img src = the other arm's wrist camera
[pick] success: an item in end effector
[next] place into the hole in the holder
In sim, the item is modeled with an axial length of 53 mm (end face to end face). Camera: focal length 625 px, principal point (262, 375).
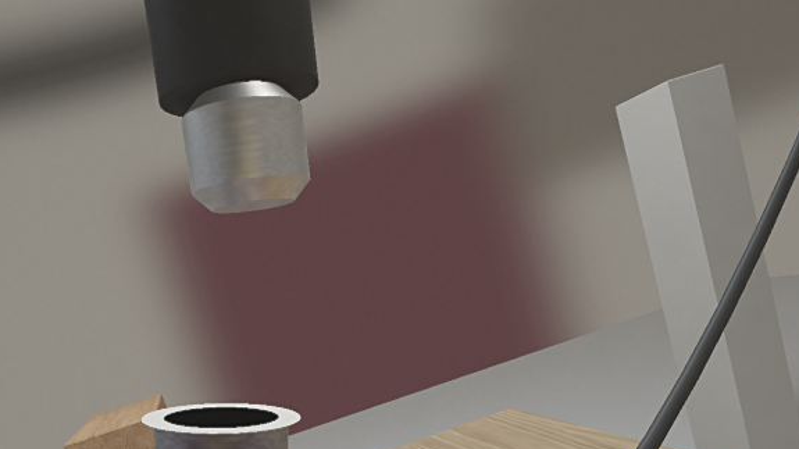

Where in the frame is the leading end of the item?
(253, 206)
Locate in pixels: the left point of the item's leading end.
(212, 211)
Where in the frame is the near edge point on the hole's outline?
(220, 428)
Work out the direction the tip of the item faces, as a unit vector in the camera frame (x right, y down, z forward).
[0.13, 0.98, 0.15]
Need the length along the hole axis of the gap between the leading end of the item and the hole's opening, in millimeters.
28.5 mm
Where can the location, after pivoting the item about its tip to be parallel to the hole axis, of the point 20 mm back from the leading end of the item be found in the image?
(252, 47)
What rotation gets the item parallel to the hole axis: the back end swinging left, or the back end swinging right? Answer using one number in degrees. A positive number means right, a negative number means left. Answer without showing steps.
7
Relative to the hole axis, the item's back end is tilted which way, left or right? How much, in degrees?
left, 7°
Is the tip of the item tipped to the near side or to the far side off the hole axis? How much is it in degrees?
far side, 1°
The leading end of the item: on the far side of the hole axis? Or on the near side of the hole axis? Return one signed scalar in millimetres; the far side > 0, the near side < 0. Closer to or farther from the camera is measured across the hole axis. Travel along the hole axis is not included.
-0.4
